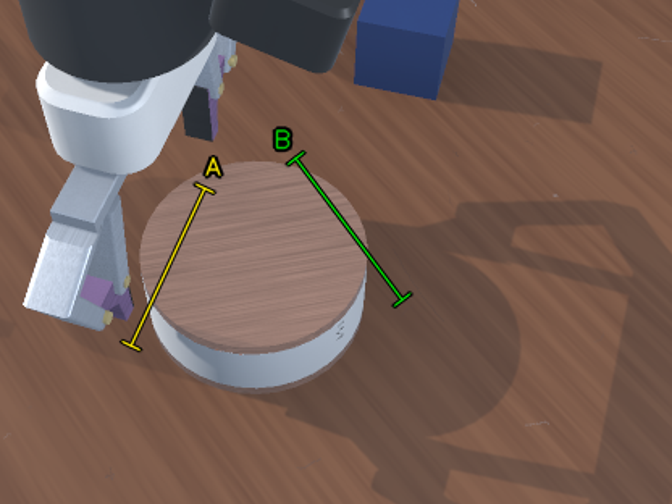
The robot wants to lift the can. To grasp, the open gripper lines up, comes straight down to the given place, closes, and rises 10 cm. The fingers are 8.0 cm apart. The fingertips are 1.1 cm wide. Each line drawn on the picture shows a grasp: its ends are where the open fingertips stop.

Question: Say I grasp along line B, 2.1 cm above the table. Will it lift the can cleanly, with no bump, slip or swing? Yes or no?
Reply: No
